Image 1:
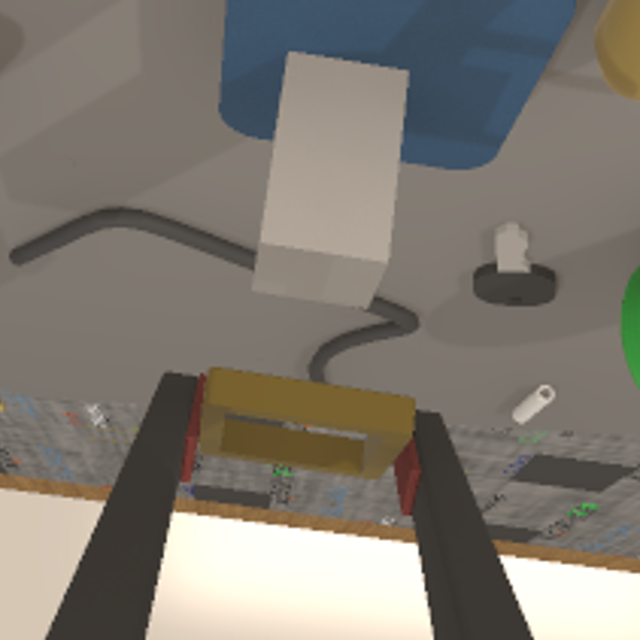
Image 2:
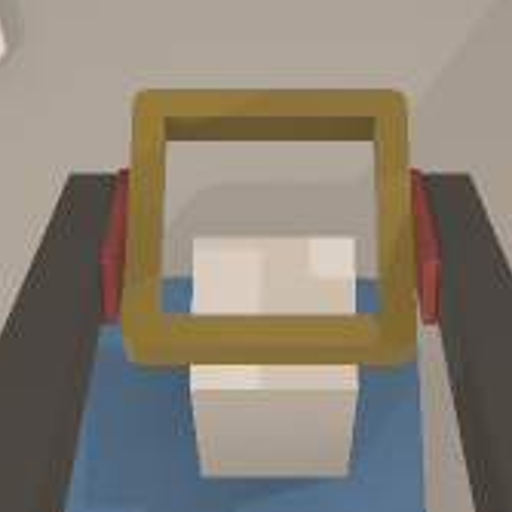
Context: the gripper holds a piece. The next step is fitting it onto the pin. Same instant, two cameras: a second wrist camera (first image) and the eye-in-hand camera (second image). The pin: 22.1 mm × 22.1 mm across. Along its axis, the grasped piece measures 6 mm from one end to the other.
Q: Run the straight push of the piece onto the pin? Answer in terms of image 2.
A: Yes. It's lined up and straight, so push it straight on.
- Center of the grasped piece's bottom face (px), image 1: (302, 410)
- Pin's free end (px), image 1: (316, 277)
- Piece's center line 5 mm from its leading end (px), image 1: (298, 438)
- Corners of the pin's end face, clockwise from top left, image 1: (259, 242), (388, 262), (367, 309), (251, 291)
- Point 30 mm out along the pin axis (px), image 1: (295, 439)
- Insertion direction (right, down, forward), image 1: [0.12, -0.94, 0.32]
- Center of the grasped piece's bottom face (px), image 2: (269, 234)
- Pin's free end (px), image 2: (274, 311)
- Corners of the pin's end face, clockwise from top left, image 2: (193, 237), (353, 237), (358, 389), (190, 389)
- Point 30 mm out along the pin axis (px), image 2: (273, 212)
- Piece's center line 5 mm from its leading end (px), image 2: (269, 216)
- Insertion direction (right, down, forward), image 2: [0.00, 0.48, 0.88]
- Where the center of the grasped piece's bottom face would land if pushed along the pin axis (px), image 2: (270, 314)
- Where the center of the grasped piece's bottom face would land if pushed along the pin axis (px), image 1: (319, 277)
